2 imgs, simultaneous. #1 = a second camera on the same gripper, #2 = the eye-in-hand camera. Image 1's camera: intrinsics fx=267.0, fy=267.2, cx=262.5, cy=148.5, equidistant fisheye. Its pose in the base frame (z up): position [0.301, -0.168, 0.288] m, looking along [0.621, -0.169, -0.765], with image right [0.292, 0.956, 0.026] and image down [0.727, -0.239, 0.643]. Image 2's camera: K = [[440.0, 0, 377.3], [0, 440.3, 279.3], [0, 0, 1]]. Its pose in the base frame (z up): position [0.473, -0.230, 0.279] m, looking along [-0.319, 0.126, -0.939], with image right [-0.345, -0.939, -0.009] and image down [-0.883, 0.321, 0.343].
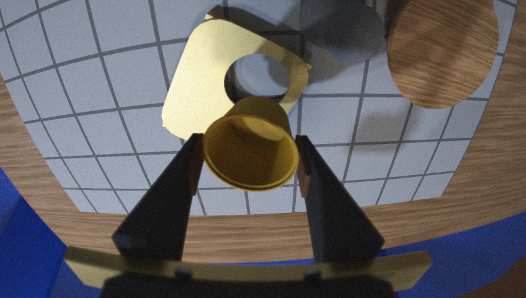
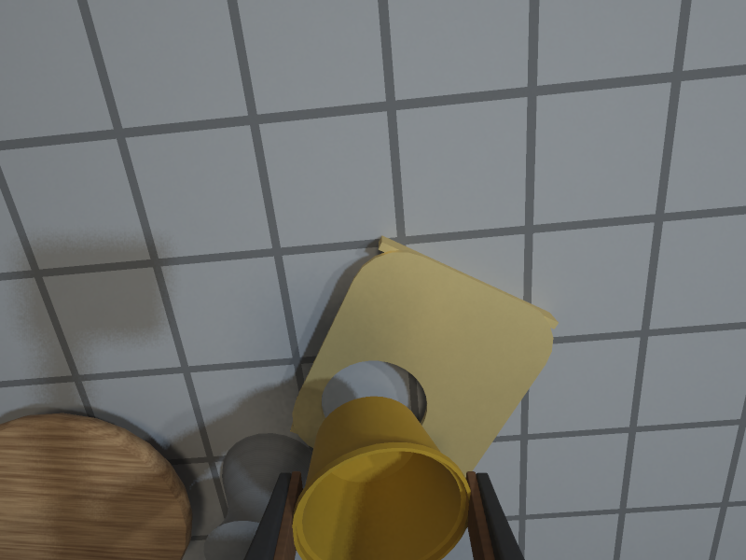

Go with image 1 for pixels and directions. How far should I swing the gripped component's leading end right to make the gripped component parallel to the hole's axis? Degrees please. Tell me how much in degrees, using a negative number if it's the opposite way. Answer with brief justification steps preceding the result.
Leading end at (258, 122)
30 mm back along its center line: (248, 157)
If it were straight, that would be at (259, 158)
The difference has a component of 10.6 px left
At about 2.1 px/mm, that's 10.6 / 2.1 = 5.0 mm
Its back end leans asin(5.0 / 30) = 10° that way, so its leading end points right
So: -10
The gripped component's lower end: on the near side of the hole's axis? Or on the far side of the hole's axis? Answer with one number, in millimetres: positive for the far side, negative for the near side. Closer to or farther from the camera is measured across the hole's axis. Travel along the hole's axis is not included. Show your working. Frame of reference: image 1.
Image 1: leading end at (258, 122), hole at (256, 84)
Image 2: leading end at (368, 441), hole at (373, 407)
Let g be the gap along the axis, d the offset away from image 1's camera, and s the offset to the right in image 1
s ≈ 0.7 mm
In image 1 it looks 21.5 mm out along the axis: 0.44 g + 0.9 d = 21.5
In image 2 it looks 10.5 mm out along the axis: 0.59 g - 0.8 d + 0.07 s = 10.5
Solving: g = 30.1 mm, d = 9.2 mm
So: 9.2
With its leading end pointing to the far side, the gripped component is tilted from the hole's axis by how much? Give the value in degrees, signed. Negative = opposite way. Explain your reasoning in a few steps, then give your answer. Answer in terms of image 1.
Leading end at (258, 122)
30 mm back along its center line: (248, 157)
If it were straight, that would be at (259, 158)
The difference has a component of 1.1 px to the near side
At about 1.57 px/mm, that's 1.1 / 1.57 = 0.7 mm
Its back end leans asin(0.7 / 30) = 1° that way, so its leading end points to the far side
So: 1
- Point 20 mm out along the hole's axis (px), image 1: (256, 99)
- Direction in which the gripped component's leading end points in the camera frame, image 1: [0.14, -0.62, 0.77]
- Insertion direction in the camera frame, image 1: [-0.03, -0.64, 0.77]
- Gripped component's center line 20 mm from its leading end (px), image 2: (378, 489)
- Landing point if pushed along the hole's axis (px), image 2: (370, 387)
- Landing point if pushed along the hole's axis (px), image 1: (258, 96)
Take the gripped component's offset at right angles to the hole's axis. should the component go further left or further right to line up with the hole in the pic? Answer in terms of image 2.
further right
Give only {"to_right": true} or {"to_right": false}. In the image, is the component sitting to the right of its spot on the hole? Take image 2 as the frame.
{"to_right": false}
